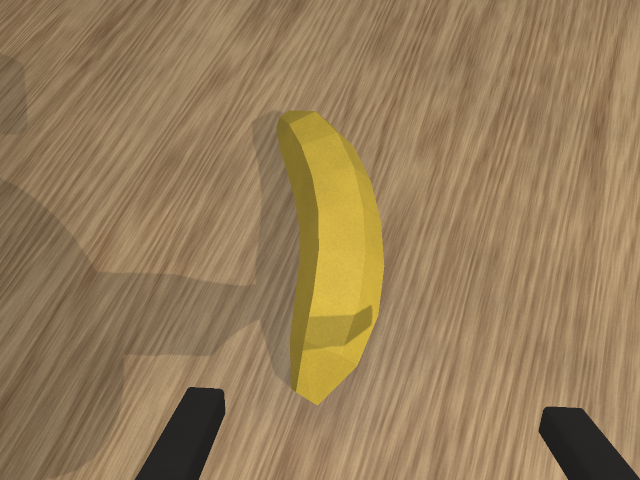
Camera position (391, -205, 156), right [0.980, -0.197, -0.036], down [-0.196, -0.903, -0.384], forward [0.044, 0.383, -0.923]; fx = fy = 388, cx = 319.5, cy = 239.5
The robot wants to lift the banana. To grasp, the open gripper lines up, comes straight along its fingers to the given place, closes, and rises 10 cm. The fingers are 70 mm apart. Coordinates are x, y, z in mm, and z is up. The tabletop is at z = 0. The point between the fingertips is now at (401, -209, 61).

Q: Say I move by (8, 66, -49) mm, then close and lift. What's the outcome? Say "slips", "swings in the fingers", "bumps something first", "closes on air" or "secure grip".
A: secure grip
